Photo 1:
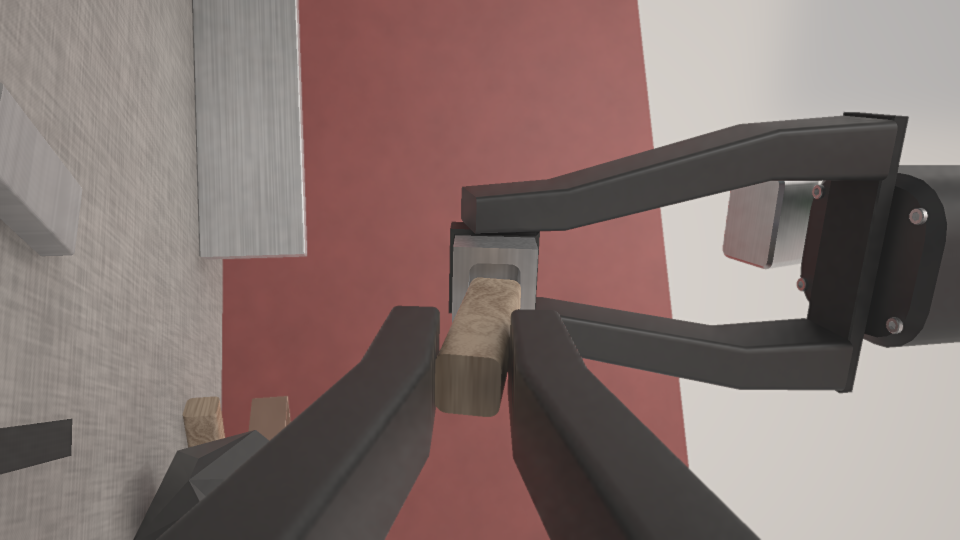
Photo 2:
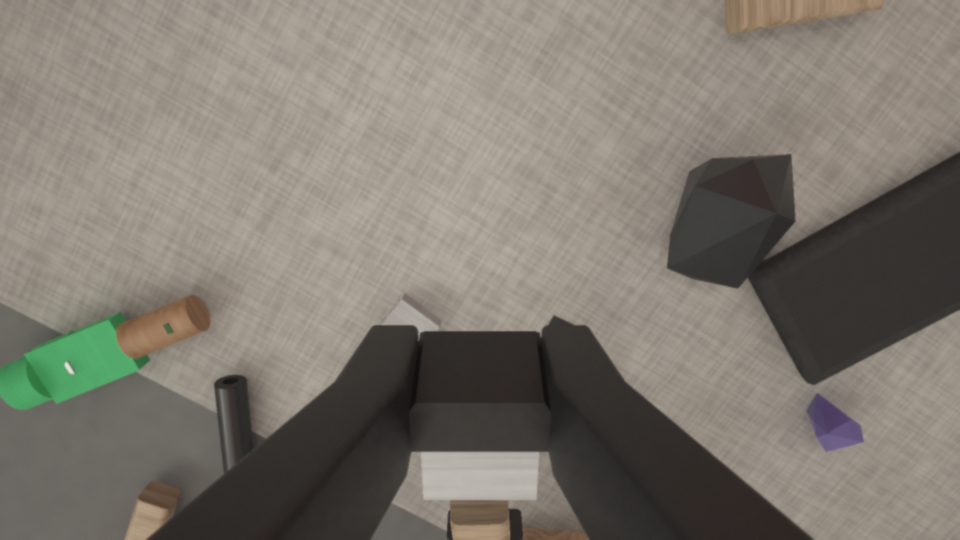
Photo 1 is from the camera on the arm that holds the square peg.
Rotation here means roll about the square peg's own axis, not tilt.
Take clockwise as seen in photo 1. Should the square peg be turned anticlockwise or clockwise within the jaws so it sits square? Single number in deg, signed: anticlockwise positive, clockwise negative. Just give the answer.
0
